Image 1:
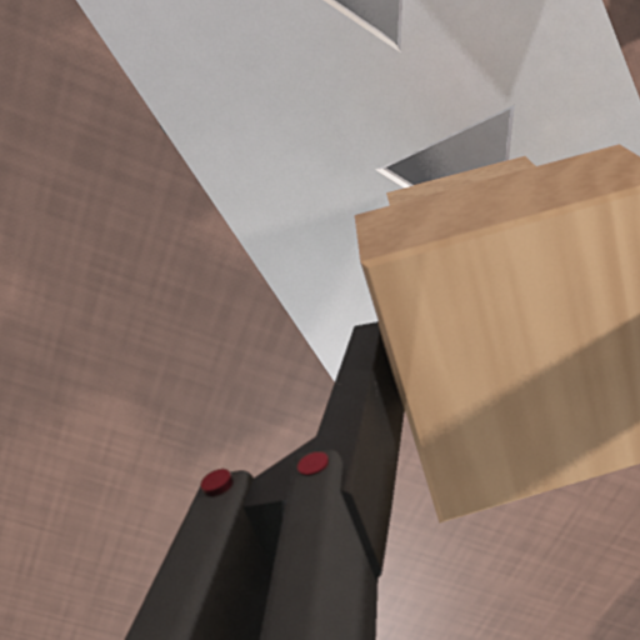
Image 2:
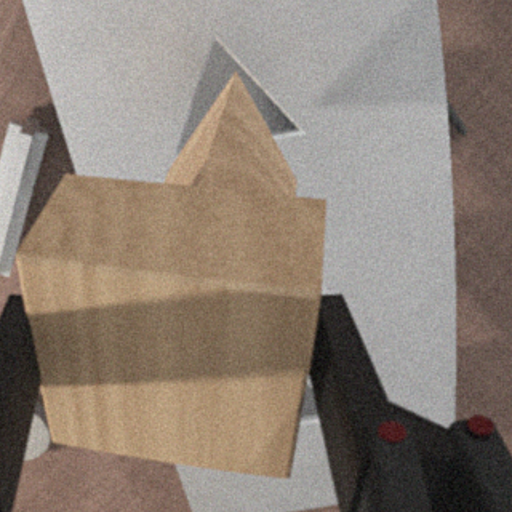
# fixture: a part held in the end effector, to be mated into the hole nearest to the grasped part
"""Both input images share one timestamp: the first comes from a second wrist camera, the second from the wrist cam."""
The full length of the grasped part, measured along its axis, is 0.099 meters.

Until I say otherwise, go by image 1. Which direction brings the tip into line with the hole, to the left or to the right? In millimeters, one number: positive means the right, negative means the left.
0
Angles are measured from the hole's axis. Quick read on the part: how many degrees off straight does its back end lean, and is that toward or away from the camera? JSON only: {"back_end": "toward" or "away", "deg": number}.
{"back_end": "toward", "deg": 7}
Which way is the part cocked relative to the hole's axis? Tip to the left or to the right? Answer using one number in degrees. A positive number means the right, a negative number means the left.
-8
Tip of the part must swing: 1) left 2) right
2
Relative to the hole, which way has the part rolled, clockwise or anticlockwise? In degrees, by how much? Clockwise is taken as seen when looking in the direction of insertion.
Clockwise, 13 degrees
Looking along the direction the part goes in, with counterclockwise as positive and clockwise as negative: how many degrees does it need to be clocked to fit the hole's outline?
13°
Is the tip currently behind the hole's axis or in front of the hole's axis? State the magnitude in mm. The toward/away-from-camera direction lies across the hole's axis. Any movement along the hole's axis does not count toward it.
Behind, 1 mm
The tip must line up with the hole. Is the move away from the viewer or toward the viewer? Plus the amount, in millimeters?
Toward, 1 mm
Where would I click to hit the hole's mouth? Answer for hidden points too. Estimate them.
(463,175)
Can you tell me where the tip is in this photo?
(465,213)
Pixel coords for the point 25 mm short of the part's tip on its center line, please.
(480,239)
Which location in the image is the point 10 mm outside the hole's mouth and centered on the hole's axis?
(463,187)
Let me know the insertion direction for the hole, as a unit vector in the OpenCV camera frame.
[-0.03, -0.49, 0.87]
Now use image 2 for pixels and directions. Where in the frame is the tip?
(233,141)
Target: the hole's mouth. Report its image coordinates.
(231,110)
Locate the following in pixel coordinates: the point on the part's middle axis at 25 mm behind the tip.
(221,184)
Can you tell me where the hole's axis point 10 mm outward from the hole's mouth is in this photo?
(232,121)
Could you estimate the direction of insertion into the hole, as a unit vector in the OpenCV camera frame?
[0.03, -0.48, 0.88]
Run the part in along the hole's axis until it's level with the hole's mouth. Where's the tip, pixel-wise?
(230,108)
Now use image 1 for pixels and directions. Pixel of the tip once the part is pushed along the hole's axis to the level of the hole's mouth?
(464,177)
